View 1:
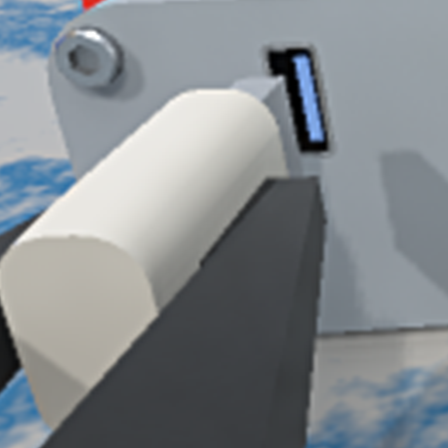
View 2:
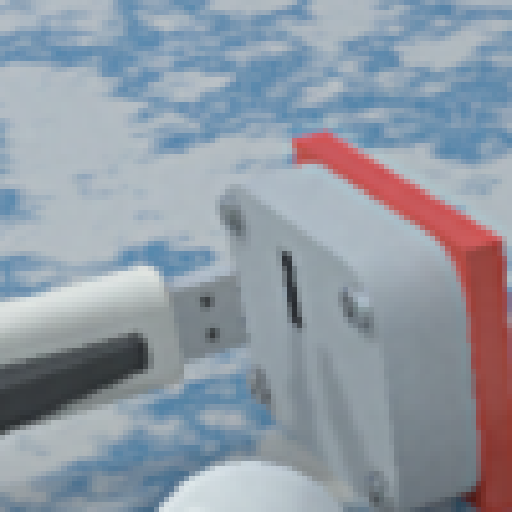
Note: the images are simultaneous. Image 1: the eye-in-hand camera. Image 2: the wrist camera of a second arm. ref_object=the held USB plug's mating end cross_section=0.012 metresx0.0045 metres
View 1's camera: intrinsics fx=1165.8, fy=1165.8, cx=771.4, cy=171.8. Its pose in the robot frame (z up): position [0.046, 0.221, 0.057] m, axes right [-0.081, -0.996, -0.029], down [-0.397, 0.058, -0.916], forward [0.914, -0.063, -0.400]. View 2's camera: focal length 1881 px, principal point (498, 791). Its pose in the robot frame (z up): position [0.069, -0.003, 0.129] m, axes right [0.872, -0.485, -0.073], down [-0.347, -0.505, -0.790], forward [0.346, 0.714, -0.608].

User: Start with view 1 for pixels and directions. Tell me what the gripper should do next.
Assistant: It's lined up and straight, so slide it straight in.
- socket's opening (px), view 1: (298, 102)
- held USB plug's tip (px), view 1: (273, 132)
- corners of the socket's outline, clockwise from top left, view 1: (265, 50), (310, 47), (330, 151), (287, 154)
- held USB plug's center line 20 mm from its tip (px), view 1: (202, 215)
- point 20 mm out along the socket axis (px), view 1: (237, 174)
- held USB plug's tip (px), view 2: (237, 304)
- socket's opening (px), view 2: (291, 289)
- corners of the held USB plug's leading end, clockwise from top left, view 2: (226, 262), (237, 271), (249, 344), (238, 335)
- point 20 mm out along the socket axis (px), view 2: (173, 322)
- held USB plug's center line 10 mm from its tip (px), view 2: (178, 320)
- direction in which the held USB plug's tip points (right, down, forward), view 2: [0.87, -0.35, 0.35]
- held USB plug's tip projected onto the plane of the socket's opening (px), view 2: (291, 289)
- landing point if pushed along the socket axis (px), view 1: (299, 101)
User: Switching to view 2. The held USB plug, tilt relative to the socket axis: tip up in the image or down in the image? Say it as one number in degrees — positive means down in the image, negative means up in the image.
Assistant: 0
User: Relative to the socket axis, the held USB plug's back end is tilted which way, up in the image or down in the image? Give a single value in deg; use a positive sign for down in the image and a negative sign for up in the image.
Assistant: 0
